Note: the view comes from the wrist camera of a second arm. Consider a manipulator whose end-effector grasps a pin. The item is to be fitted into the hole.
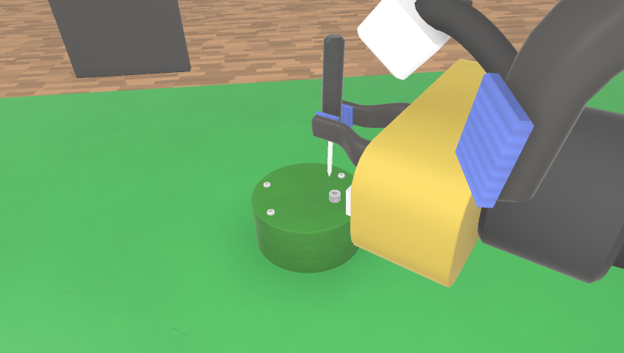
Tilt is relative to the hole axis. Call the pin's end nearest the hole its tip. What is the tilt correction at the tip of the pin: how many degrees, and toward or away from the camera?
3° away from the camera
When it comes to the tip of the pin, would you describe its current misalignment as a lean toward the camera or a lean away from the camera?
Toward
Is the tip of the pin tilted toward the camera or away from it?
toward
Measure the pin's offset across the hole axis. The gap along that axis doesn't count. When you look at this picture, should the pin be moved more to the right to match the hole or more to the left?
right
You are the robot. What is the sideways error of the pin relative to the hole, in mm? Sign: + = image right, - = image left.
-3.6 mm
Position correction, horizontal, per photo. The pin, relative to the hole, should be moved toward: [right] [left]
Right
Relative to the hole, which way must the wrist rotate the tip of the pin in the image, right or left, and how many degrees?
Right, 2 degrees
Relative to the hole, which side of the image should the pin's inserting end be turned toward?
Right
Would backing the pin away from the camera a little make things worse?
Yes
